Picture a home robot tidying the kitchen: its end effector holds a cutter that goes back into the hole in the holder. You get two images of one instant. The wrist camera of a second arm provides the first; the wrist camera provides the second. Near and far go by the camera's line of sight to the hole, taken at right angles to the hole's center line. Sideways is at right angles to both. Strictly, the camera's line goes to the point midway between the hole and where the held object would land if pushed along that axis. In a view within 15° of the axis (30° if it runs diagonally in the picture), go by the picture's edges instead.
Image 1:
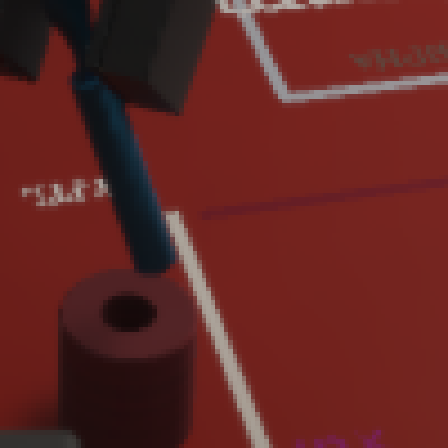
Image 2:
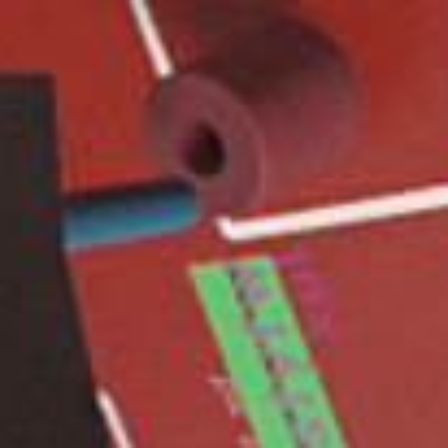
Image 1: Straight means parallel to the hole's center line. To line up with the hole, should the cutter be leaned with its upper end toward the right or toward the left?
Its upper end should be leaned toward the right.

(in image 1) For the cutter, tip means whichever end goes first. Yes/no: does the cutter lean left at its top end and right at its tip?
yes

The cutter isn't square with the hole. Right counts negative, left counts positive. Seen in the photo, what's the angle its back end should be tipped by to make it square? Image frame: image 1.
-18°

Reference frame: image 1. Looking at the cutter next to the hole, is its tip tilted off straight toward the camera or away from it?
Its tip is tilted off toward the camera.

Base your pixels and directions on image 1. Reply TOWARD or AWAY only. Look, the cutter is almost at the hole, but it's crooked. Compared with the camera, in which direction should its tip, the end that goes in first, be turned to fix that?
AWAY

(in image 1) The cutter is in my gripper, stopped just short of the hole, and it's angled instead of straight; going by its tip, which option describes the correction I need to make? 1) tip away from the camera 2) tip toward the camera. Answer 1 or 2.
1

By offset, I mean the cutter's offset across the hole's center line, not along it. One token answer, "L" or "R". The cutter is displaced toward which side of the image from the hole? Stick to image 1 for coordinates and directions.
R

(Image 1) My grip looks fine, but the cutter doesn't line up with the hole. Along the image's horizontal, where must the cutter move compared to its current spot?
To the left of it.

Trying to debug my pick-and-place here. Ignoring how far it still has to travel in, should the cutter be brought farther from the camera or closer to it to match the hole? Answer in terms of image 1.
Closer

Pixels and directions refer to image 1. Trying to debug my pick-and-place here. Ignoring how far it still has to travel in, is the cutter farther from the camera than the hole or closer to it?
Farther
